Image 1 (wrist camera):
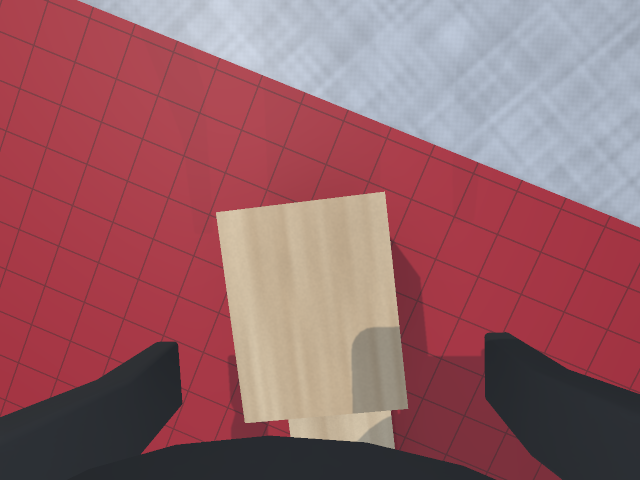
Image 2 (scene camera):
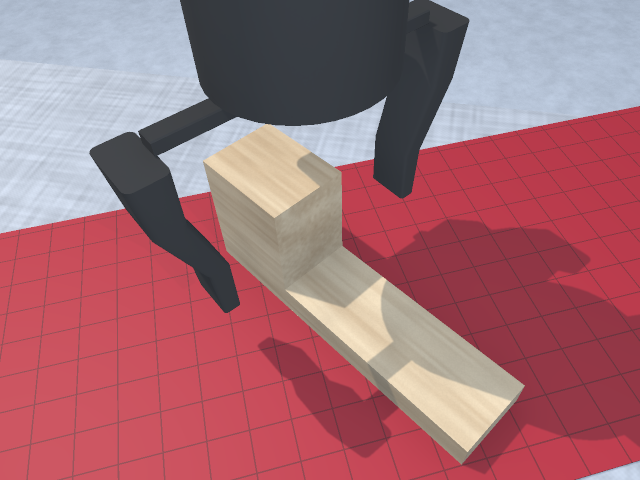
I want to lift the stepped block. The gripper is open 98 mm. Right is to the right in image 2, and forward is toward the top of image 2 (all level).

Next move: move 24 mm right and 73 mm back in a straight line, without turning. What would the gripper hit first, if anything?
Nothing
